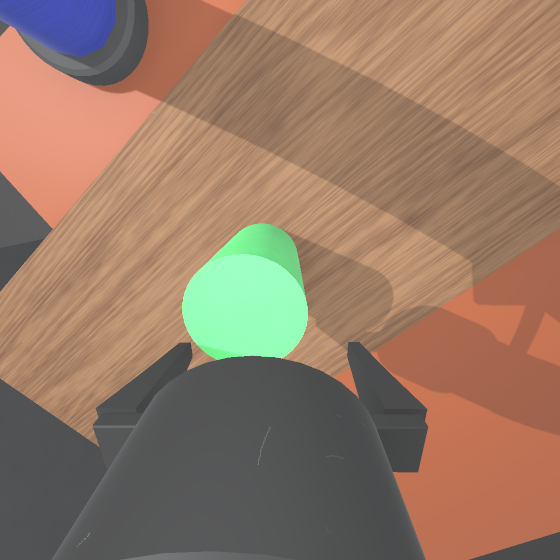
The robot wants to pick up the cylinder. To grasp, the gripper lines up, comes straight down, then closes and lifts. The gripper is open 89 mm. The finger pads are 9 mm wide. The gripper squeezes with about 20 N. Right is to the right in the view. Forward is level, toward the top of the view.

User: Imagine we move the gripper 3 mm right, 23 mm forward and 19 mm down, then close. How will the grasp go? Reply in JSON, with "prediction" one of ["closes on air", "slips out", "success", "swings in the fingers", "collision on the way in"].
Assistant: {"prediction": "collision on the way in"}

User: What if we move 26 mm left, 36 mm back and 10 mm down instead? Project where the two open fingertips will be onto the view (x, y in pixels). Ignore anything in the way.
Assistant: [164, 386] and [299, 386]

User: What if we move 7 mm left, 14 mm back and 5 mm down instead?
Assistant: [186, 363] and [332, 363]
